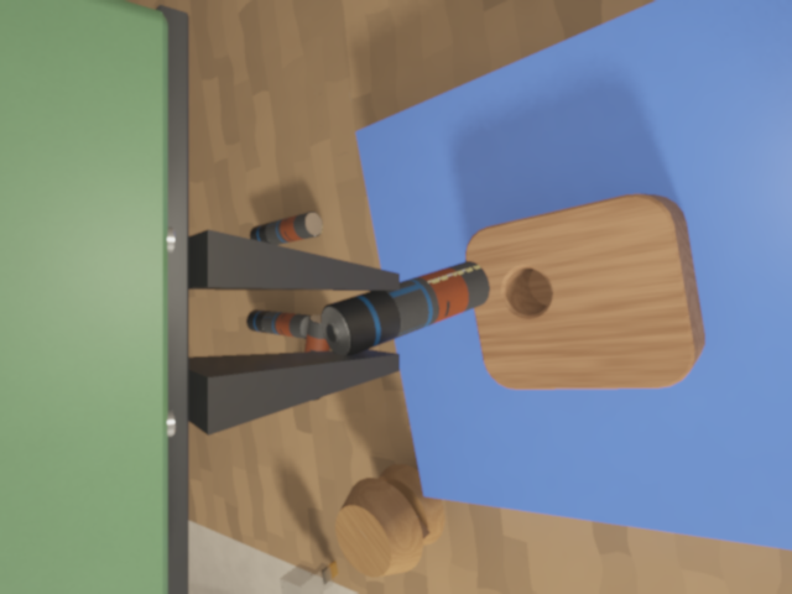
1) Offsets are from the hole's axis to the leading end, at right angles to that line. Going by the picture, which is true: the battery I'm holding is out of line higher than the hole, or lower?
higher
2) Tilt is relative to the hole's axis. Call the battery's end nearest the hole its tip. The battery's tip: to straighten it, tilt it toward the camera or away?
Away, by 16.7°.
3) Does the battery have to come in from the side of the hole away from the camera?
Yes
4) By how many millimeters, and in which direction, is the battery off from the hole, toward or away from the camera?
5 mm away from the camera
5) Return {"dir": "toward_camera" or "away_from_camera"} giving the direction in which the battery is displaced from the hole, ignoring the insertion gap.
{"dir": "away_from_camera"}
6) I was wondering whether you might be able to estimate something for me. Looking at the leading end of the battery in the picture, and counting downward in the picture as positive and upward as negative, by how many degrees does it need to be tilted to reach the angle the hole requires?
+2.9°
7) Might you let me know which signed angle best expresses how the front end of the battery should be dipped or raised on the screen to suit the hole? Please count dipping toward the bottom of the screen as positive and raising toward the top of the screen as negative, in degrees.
+2.9°
